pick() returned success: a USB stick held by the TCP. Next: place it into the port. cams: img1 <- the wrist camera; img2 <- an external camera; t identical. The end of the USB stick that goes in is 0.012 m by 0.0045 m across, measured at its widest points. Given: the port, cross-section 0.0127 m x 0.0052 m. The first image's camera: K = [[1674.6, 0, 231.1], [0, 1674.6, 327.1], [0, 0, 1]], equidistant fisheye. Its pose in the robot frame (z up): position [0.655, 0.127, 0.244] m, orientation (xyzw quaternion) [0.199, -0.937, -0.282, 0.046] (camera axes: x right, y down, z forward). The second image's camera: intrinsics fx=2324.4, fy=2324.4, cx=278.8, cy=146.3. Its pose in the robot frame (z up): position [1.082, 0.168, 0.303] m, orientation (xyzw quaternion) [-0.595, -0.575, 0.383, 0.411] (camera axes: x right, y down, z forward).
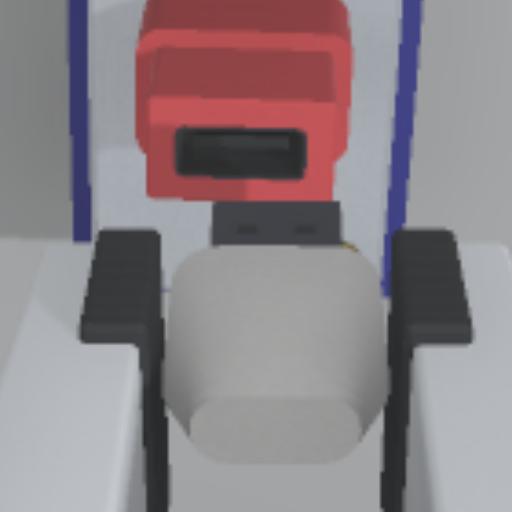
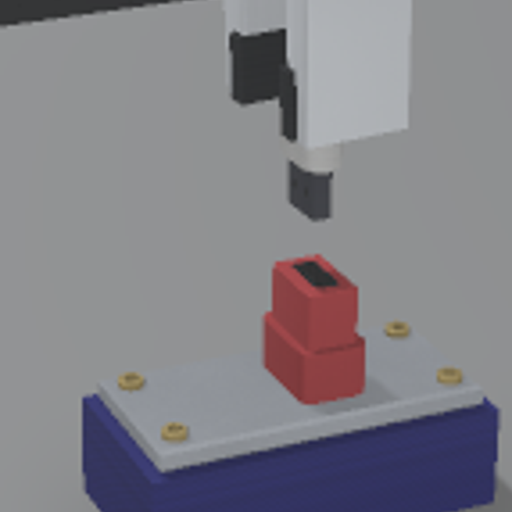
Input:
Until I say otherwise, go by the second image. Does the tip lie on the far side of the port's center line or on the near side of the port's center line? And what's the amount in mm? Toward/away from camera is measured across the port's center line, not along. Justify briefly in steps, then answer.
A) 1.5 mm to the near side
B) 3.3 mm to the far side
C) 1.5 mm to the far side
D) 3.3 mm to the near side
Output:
The second image: tip at (309, 210), port at (315, 274)
The first image: tip at (276, 220), port at (240, 153)
Let g be the gap along the axis, d the offset away from the second image's camera, and s the offset to the right in the second image
s ≈ -1.6 mm
In the second image it looks 13.7 mm out along the axis: 0.91 g + 0.42 d = 13.7
In the first image it looks 3.7 mm across the axis (right is positive): 0.9 d - 0.43 s = 3.7
Solving: g = 13.5 mm, d = 3.3 mm
Final answer: B
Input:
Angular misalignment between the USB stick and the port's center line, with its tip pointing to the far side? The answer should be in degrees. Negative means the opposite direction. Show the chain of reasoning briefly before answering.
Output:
If it were straight, the USB stick would be seen about 67° from end-on
It's seen about 67° from end-on
Its tail end leans 67 - 67 = 0°
Final answer: 0
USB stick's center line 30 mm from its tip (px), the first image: (275, 406)
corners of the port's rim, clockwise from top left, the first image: (178, 128), (304, 132), (301, 177), (178, 173)
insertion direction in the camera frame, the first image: [0.03, -0.55, 0.84]
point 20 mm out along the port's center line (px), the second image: (317, 189)
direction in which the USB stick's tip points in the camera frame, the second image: [-0.02, 0.93, 0.37]
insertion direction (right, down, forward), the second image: [-0.02, 0.93, 0.37]
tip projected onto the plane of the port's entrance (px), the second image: (307, 268)
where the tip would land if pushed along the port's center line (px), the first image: (276, 154)
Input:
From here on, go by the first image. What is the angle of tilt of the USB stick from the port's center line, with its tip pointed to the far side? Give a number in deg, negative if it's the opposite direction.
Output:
0
